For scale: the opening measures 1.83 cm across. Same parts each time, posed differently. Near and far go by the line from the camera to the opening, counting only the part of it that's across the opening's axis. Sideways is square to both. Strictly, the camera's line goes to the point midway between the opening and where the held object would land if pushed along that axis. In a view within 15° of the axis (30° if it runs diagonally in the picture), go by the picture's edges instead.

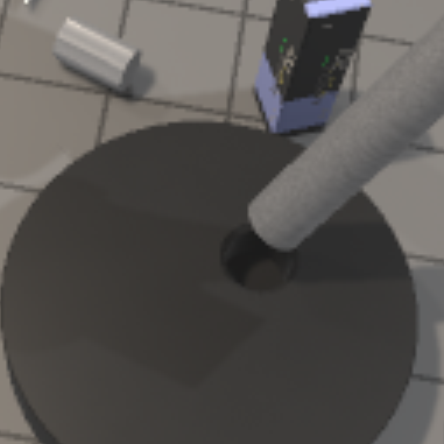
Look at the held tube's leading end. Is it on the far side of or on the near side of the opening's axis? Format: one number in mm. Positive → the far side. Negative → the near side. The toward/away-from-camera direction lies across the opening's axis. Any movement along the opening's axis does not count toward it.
3.8
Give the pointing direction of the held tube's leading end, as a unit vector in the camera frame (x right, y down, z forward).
[-0.53, 0.48, 0.70]
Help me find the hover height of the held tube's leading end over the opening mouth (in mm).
13.4 mm

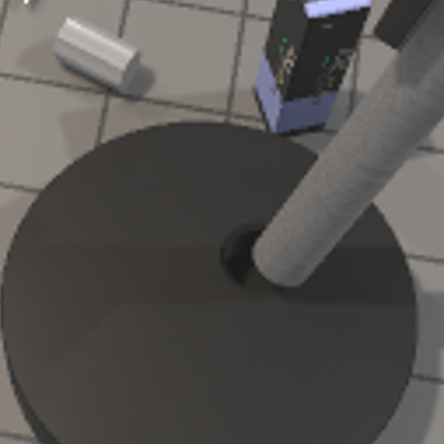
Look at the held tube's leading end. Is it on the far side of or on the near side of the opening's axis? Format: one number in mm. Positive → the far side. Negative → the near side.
-1.7
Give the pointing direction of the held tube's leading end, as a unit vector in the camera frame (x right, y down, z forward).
[-0.34, 0.48, 0.81]
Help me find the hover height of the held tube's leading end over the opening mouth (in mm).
6.4 mm

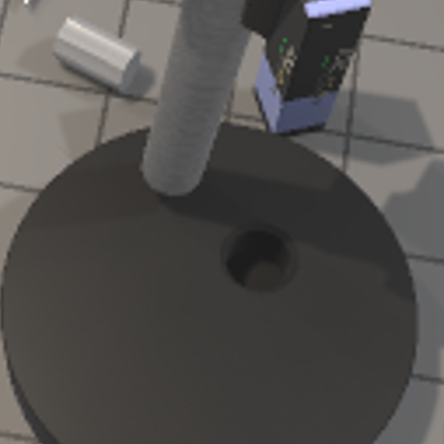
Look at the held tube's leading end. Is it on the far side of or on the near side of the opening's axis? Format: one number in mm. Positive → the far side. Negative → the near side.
15.3
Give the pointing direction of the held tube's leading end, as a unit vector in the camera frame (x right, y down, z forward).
[-0.13, 0.36, 0.92]
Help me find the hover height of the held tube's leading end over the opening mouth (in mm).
8.7 mm

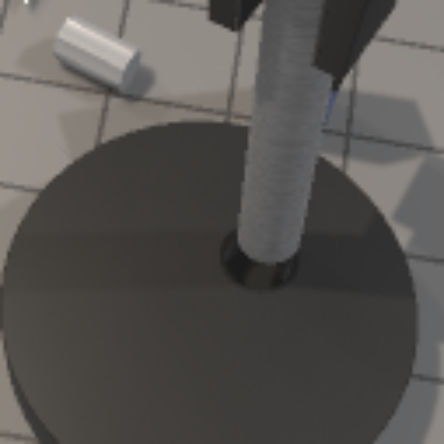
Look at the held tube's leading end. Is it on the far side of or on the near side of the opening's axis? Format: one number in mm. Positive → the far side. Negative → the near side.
1.9
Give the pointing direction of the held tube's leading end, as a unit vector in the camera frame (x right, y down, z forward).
[0.01, 0.47, 0.88]
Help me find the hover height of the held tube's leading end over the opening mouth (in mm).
9.3 mm
